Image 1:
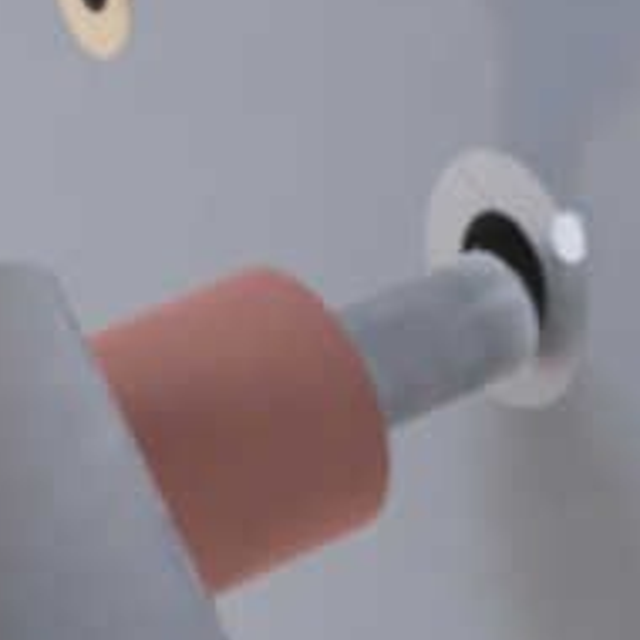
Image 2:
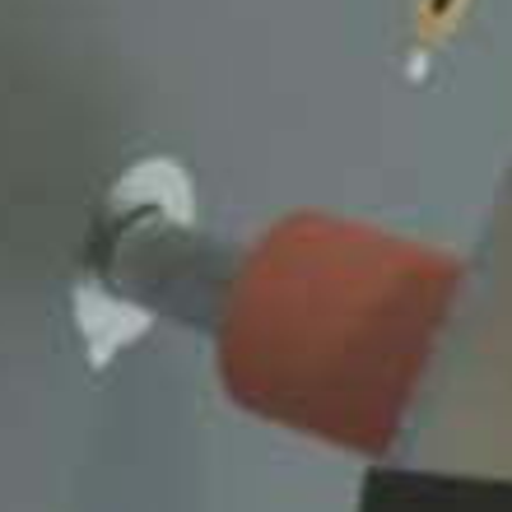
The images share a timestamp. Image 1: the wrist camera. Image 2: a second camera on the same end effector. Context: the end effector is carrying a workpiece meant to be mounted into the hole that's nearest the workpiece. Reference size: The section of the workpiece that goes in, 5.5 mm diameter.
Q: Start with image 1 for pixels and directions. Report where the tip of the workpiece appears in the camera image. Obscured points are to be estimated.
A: [508, 305]
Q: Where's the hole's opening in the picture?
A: [503, 279]
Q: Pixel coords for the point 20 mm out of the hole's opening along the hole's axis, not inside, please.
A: [89, 393]
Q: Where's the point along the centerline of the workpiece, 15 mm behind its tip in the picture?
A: [219, 435]
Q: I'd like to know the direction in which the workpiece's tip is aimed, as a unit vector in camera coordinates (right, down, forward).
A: [0.87, -0.38, 0.33]
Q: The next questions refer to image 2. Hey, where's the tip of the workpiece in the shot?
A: [130, 255]
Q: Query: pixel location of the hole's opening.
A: [135, 252]
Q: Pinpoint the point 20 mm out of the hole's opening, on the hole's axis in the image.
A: [444, 366]
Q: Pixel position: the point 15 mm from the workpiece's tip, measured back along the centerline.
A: [347, 332]
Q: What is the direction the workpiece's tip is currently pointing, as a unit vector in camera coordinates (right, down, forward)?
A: [-0.88, -0.29, 0.38]
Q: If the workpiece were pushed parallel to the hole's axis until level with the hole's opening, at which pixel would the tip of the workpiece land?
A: [124, 252]
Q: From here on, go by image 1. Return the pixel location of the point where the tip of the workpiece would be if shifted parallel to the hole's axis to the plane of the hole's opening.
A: [516, 303]
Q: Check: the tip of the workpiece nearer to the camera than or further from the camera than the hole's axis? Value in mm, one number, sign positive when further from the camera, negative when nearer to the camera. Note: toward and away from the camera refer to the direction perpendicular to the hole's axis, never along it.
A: -0.5
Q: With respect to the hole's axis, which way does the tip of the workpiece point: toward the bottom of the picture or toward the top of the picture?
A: Up
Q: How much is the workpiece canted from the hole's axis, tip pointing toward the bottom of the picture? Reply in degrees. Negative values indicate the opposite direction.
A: -8
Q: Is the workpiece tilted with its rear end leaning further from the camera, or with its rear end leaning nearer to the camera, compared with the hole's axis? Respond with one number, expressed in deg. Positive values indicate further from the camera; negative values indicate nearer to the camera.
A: -1
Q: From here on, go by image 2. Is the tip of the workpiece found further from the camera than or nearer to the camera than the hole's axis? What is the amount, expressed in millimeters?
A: Nearer, 1.2 mm
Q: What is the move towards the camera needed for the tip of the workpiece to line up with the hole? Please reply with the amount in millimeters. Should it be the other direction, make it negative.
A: -1.2
